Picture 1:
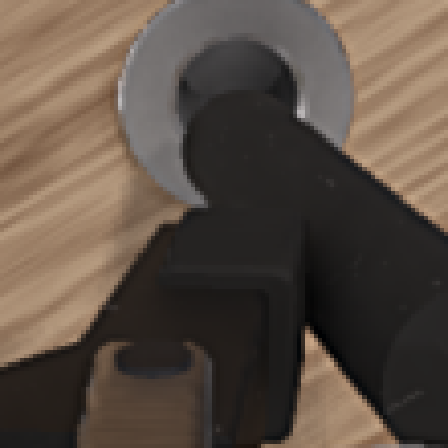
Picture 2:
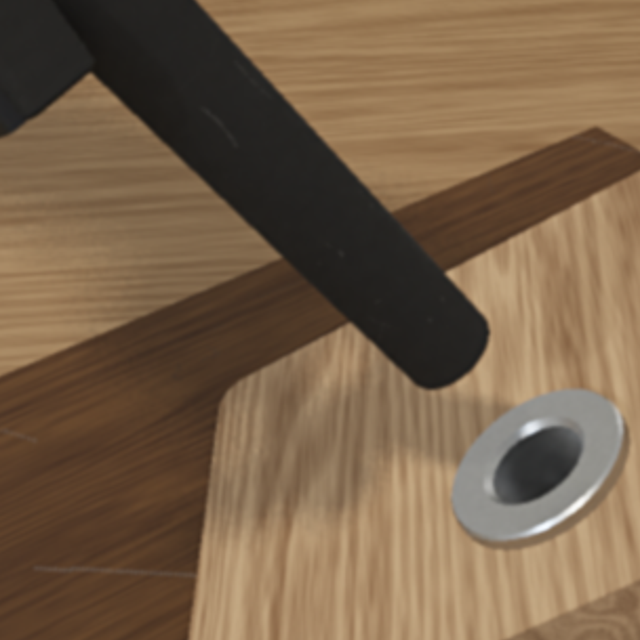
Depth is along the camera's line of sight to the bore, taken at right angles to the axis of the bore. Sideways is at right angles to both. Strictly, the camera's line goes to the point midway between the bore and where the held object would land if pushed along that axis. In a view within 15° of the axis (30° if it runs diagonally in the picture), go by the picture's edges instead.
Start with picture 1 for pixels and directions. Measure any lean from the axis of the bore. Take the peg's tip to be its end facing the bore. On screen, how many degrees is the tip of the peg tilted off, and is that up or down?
3°, down
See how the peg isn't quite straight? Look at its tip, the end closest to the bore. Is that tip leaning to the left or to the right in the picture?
Left
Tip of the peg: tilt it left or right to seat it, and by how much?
Right by 9°
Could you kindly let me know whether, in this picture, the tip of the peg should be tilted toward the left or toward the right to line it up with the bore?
The tip should be tilted toward the right.
